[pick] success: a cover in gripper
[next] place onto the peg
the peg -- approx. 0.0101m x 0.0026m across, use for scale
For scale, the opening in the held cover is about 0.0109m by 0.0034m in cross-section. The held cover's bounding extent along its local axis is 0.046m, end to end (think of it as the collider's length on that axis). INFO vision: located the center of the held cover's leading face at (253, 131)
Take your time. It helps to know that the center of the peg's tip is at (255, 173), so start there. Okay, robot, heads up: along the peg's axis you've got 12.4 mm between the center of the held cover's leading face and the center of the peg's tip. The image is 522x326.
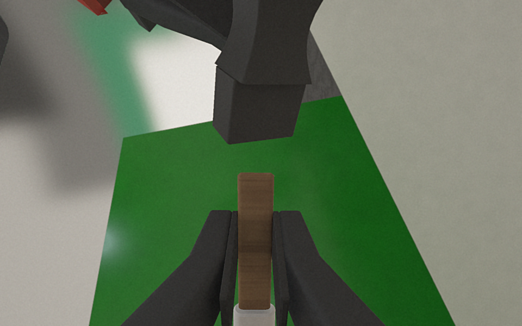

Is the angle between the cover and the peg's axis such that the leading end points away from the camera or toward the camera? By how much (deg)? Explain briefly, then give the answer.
If it were straight, the cover would be seen about 84° from end-on
It's seen about 64° from end-on
Its tail end leans 84 - 64 = 20° toward the camera, so its leading end points away from the camera
Answer: Away, 20 degrees
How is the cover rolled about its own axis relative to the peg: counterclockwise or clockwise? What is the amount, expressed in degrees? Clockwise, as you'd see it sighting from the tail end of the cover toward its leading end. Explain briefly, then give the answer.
Across its leading end, its midline runs from (218, 134) to (282, 128)
Matched to the peg, that would run from (216, 125) to (288, 136)
So it's rolled about 31° counterclockwise
Answer: Counterclockwise, 31 degrees
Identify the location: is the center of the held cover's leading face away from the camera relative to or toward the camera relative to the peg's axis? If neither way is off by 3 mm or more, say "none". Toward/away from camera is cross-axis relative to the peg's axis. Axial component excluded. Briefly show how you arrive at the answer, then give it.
Leading end at (253, 131), peg at (255, 173)
Gap along the axis ≈ 12.4 mm
Pushed straight on, it lands at (252, 182)
Its miss has a component of 9.1 px toward the camera
Scale that way ≈ 1.08 px/mm
Offset = 9.1 / 1.08 = 8.4 mm
Answer: Toward
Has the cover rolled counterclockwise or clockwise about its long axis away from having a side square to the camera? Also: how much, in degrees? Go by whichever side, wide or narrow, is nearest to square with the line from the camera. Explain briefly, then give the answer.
Across its leading end, its midline runs from (218, 134) to (282, 128)
Square to the camera, that would run from (217, 125) to (289, 137)
So it's rolled about 32° counterclockwise
Answer: Counterclockwise, 32 degrees
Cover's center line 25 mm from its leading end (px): (273, 5)
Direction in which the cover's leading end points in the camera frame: [-0.16, 0.83, 0.54]
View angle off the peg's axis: 75 degrees
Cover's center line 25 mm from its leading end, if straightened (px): (254, 12)
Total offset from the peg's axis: 8.4 mm
